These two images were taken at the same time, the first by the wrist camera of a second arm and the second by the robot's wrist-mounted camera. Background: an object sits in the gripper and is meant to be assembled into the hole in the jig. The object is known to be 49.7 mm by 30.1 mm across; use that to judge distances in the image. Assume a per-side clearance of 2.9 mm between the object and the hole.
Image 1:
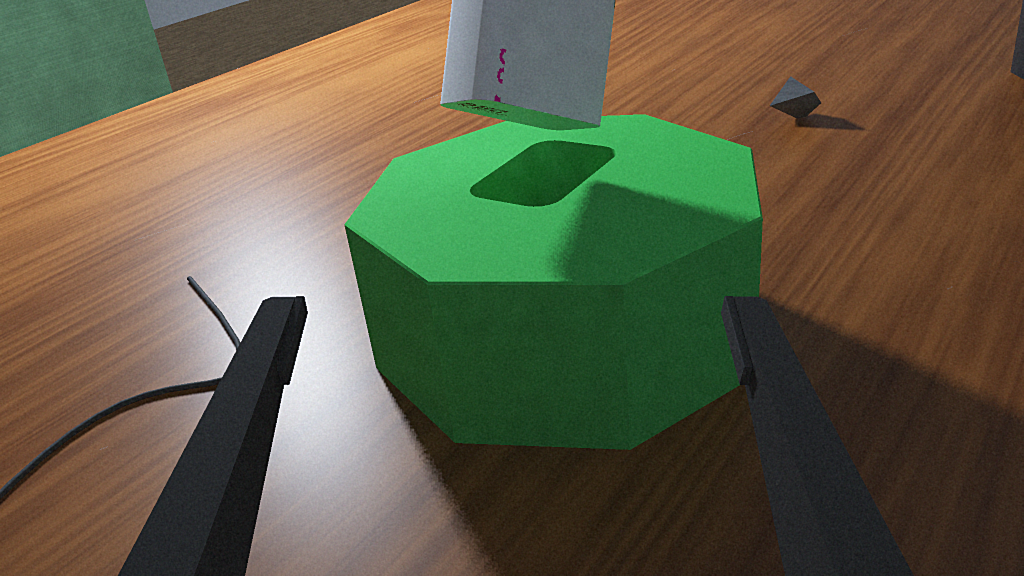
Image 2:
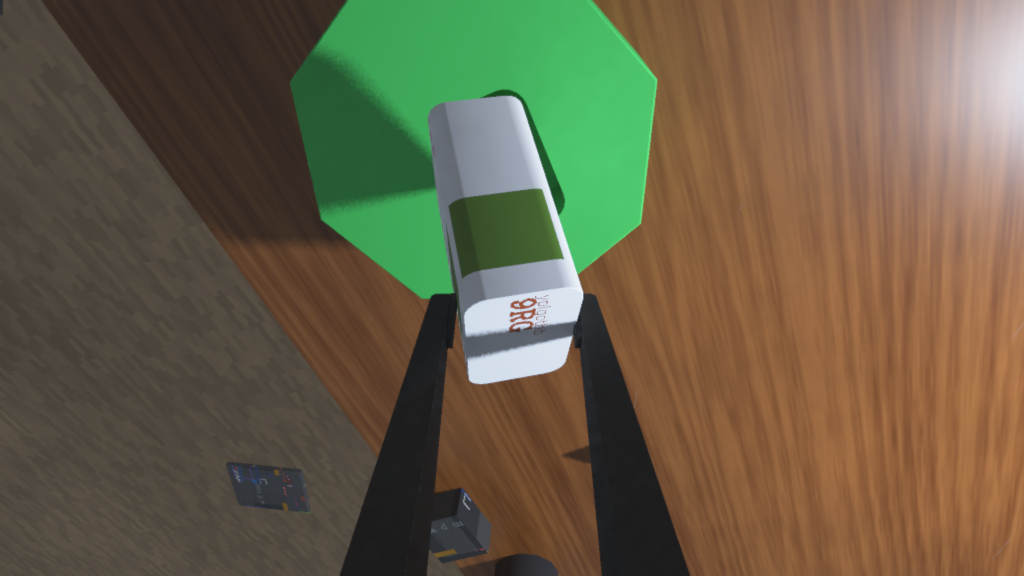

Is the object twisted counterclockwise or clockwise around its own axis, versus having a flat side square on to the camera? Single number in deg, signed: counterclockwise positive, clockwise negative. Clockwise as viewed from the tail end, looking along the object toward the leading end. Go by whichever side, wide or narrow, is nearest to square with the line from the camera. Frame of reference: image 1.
33
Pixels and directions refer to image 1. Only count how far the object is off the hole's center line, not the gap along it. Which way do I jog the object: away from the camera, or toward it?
away
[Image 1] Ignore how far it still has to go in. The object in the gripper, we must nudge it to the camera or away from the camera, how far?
Away from the camera, 12.3 mm.
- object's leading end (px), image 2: [476, 158]
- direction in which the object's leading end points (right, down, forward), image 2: [-0.20, -0.83, 0.52]
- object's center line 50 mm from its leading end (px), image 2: [505, 278]
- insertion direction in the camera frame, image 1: [0.10, 0.86, 0.50]
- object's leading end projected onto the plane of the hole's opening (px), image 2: [485, 137]
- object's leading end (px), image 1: [520, 116]
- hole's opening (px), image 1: [544, 170]
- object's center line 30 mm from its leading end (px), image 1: [531, 25]
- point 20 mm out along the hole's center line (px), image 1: [540, 117]
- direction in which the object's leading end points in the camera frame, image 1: [-0.12, 0.99, 0.05]
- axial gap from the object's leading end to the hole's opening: 25.3 mm
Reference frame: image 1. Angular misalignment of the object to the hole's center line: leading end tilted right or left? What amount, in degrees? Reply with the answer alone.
left, 12°
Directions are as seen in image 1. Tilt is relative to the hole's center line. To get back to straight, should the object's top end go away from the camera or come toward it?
Toward
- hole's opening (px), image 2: [503, 168]
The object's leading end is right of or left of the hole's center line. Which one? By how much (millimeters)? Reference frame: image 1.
left, 6.4 mm
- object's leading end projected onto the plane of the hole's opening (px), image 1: [528, 186]
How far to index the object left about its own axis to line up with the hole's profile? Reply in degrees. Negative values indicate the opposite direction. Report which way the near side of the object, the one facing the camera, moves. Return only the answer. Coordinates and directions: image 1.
-24
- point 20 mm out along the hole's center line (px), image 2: [498, 187]
